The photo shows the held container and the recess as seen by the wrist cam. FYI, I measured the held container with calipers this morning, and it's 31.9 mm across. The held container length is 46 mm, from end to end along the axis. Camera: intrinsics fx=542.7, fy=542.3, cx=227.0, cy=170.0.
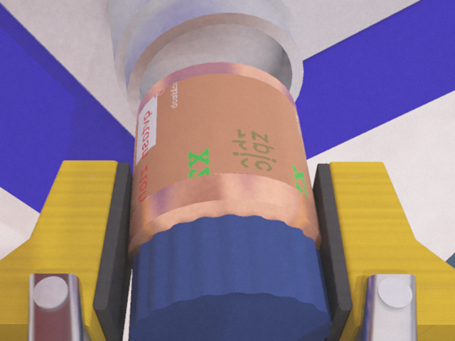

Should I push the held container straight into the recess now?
Not yet. Tilt the held container's back end 8° right, pivoting on its leading end. Shift the held container 1.6 mm right and 2.0 mm away from the camera. Then guide it straight in.
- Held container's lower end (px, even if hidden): (216, 117)
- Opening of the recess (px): (217, 90)
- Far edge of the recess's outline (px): (231, 141)
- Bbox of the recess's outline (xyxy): [139, 24, 292, 144]
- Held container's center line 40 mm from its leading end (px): (228, 300)
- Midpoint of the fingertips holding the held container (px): (223, 188)
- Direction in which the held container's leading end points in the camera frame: [-0.06, -0.78, 0.62]
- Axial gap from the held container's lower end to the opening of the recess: 9.9 mm
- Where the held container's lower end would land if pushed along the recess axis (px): (208, 85)
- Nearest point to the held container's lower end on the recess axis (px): (226, 121)
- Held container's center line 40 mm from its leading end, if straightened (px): (265, 292)
